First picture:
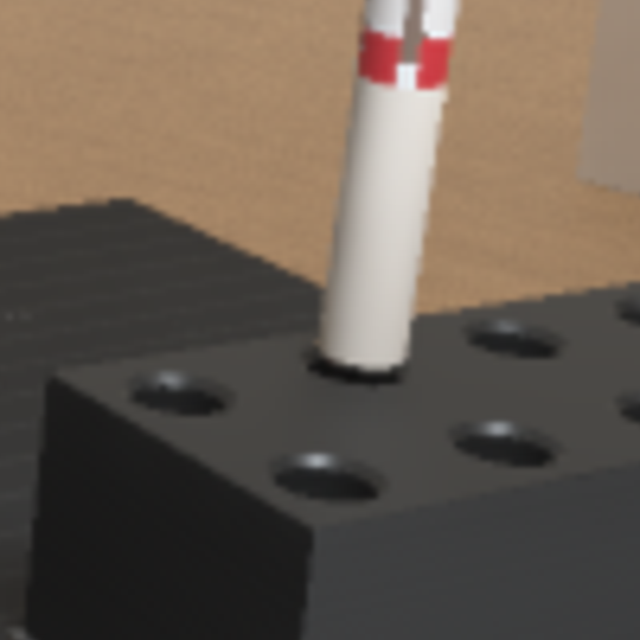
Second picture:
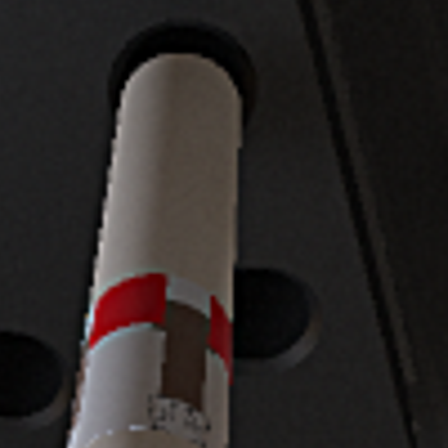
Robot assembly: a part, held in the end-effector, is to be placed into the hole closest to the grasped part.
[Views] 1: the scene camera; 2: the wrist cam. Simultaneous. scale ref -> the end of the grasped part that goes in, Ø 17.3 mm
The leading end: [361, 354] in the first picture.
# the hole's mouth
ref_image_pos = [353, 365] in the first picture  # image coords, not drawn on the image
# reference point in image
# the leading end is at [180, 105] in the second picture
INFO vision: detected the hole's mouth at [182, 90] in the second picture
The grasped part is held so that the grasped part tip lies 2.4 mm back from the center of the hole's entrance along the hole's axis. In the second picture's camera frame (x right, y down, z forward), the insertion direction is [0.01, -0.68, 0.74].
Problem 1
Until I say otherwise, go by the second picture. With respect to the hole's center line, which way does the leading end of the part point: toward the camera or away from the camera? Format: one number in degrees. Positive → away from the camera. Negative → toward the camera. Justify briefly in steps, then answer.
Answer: Leading end at [180, 105]
50 mm back along its center line: [162, 300]
If it were straight, that would be at [184, 301]
The difference has a component of 1.7 px toward the camera
At about 6.76 px/mm, that's 1.7 / 6.76 = 0.3 mm
Its rear end leans asin(0.3 / 50) = 0° that way
Answer: 0

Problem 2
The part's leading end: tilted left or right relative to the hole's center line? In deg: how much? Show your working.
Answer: Leading end at [180, 105]
50 mm back along its center line: [162, 300]
If it were straight, that would be at [184, 301]
The difference has a component of 22.3 px left
At about 8.12 px/mm, that's 22.3 / 8.12 = 2.7 mm
Its rear end leans asin(2.7 / 50) = 3° that way, so its leading end points right
Answer: Right, 3°

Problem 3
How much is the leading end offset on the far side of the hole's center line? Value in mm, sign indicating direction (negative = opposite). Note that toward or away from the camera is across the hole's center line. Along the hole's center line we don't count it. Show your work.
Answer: The second picture: leading end at [180, 105], hole at [182, 90]
The first picture: leading end at [361, 354], hole at [353, 365]
Let g be the gap along the axis, d the offset away from the second picture's camera, and s the offset to the right in the second picture
s ≈ -0.4 mm
In the second picture it looks 2.1 mm out along the axis: 0.46 g + 0.89 d = 2.1
In the first picture it looks 2.4 mm out along the axis: 0.94 g + 0.15 d + 0.29 s = 2.4
Solving: g = 2.5 mm, d = 1.1 mm
Answer: 1.1
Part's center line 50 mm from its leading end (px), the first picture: [395, 112]
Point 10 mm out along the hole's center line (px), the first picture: [359, 316]
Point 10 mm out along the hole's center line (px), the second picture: [183, 124]
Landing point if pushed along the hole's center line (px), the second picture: [180, 97]
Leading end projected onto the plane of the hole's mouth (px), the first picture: [359, 365]
